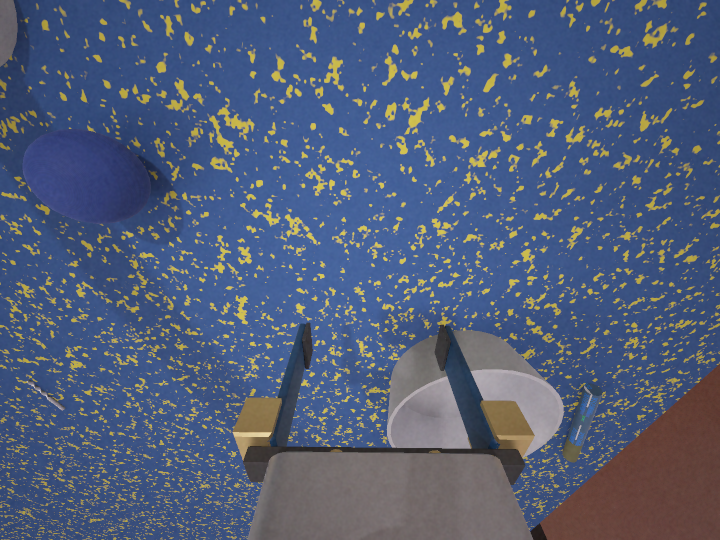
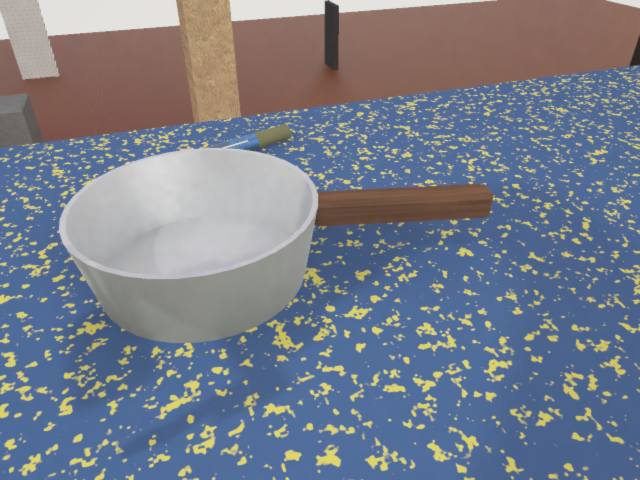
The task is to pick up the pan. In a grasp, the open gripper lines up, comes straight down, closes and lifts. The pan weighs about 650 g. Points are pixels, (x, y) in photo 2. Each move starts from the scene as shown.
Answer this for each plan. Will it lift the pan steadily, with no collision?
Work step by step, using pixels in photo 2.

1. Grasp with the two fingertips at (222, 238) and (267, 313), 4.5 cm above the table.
Way in: clear.
The fingers overlap it by 1.2 cm from their tips.
Width at the pads: 0.7 cm
Once gripped, the pads press on it about 10° from head-on.
Weight: about 650 g
Center of mass: (211, 246), 7.5 cm horizontally from the middle of where it's gripped
That's more twist than the pads can resist.
Answer: No

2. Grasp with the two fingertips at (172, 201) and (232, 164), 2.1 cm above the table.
Way in: a finger hits the pan at (156, 157).
Answer: No
